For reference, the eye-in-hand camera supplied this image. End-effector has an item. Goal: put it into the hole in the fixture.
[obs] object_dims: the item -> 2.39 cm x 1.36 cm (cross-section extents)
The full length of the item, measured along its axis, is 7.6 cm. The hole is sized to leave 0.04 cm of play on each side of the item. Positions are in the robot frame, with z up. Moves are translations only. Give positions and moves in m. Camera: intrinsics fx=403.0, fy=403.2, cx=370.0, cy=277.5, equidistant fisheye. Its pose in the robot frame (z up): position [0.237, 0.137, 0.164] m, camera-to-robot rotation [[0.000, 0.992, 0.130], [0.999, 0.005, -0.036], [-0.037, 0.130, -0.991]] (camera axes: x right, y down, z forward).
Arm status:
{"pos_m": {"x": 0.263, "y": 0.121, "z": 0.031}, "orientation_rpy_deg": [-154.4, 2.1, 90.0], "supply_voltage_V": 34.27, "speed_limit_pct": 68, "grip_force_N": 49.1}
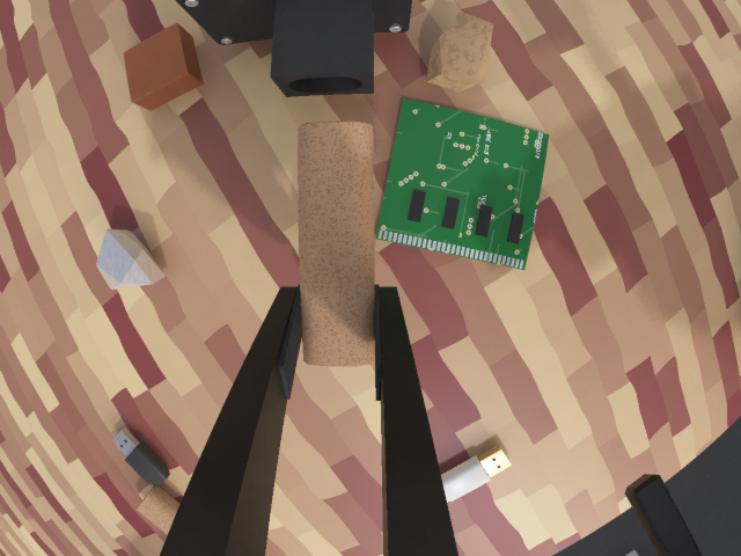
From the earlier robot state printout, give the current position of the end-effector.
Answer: {"x": 0.263, "y": 0.121, "z": 0.031}
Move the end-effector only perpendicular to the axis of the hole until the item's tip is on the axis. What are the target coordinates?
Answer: {"x": 0.263, "y": 0.117, "z": 0.028}
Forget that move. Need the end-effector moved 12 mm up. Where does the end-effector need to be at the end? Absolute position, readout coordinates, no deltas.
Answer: {"x": 0.263, "y": 0.121, "z": 0.043}
